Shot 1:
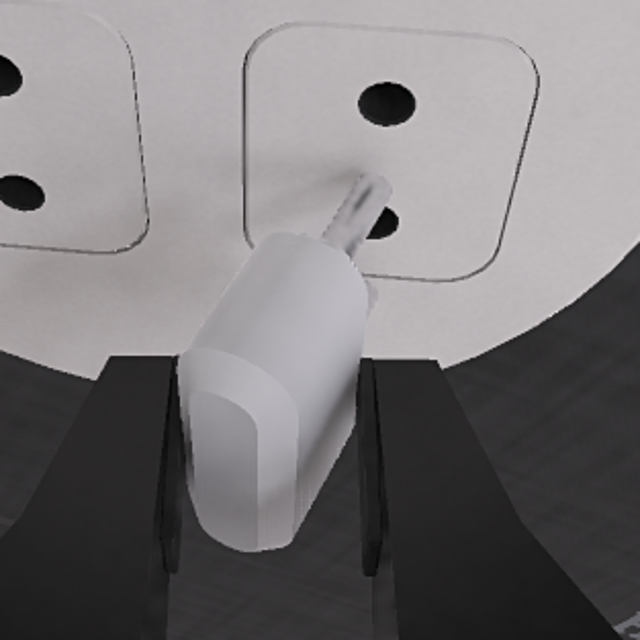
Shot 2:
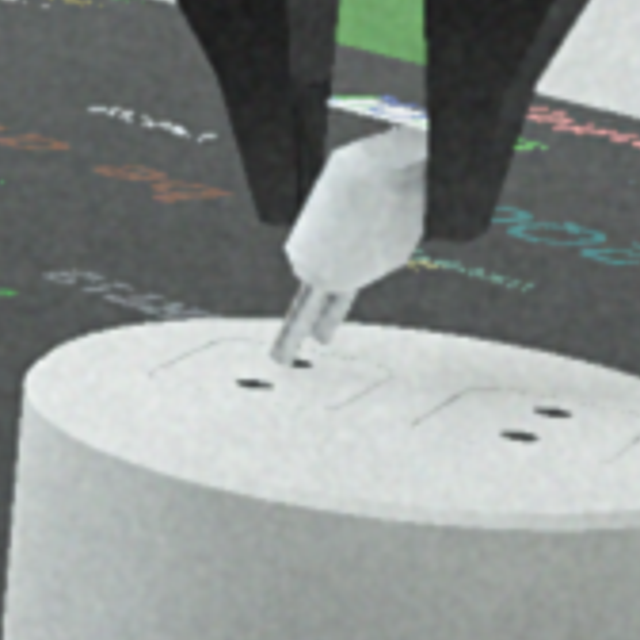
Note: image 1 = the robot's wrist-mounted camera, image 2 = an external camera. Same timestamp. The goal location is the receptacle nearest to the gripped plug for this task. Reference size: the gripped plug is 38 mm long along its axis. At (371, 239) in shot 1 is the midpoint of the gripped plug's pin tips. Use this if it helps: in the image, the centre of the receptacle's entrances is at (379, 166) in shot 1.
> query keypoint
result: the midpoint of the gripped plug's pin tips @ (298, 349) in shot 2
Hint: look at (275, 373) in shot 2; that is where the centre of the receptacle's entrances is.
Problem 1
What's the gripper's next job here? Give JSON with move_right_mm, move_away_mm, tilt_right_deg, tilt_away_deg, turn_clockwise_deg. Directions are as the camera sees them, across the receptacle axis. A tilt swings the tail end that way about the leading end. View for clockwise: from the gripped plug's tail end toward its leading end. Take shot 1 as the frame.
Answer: {"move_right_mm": 0.5, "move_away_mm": -10.4, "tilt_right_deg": 21, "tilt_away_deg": 1, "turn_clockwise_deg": 1}
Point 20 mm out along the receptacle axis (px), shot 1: (371, 298)
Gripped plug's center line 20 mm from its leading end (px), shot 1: (300, 355)
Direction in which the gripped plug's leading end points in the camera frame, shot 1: [0.45, -0.71, 0.55]
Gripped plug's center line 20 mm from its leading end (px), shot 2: (352, 245)
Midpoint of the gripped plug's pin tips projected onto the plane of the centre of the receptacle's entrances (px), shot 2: (297, 362)
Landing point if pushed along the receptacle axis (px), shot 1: (371, 226)
